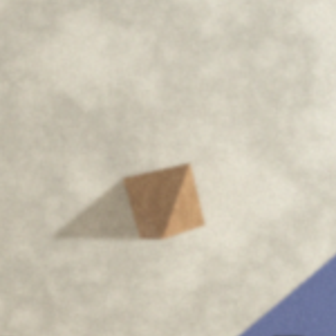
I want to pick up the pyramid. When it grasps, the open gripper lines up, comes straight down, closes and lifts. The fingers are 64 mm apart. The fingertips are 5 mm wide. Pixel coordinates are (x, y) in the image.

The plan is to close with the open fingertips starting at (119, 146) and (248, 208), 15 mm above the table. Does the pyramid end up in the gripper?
No.
